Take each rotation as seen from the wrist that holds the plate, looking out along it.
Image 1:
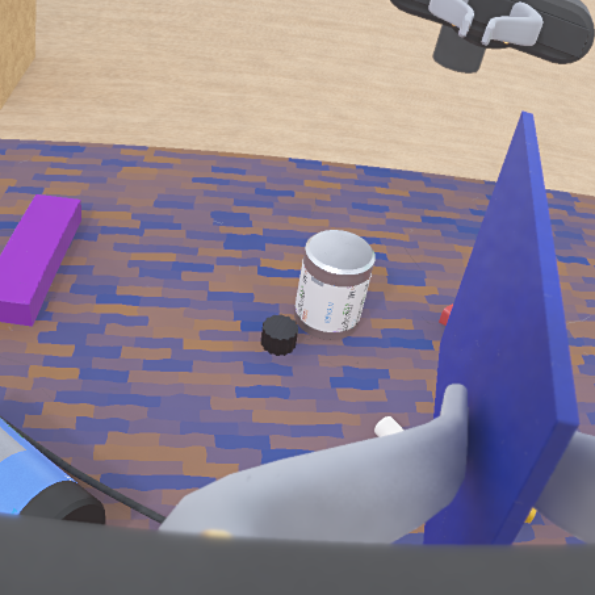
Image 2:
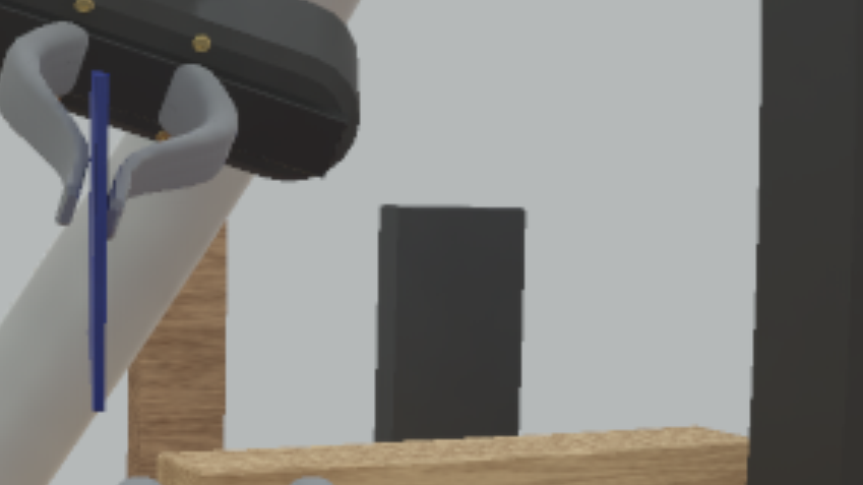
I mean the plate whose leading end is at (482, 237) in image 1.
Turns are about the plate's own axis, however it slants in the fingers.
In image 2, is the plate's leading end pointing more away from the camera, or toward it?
toward

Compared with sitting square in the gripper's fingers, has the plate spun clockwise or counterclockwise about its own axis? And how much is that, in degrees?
clockwise, 18 deg

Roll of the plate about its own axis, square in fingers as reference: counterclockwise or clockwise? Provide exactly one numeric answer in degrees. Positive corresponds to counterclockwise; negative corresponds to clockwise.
-18
